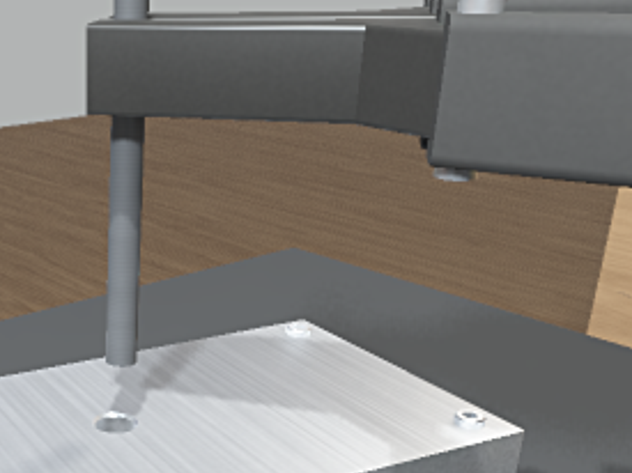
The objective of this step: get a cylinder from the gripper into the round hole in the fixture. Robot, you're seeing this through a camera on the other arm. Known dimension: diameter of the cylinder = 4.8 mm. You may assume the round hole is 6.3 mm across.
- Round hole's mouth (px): (115, 422)
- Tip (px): (121, 361)
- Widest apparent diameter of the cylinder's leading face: 31 px
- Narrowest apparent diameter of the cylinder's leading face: 11 px
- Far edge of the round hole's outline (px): (115, 413)
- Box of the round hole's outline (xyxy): [95, 413, 134, 431]
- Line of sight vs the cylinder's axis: 68.5 degrees
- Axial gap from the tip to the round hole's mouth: 10.8 mm
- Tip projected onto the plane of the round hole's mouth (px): (119, 423)
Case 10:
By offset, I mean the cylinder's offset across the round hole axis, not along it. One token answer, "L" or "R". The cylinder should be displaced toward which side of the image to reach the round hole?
L
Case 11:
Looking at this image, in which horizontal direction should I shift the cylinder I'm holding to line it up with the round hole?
To the left.
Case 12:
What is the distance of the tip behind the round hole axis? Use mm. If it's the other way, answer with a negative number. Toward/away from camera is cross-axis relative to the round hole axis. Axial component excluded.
-0.1
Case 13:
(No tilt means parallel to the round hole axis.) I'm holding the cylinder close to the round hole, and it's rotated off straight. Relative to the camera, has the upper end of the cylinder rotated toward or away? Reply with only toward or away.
away
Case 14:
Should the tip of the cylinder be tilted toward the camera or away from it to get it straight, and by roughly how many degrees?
Away from the camera, 1.7°
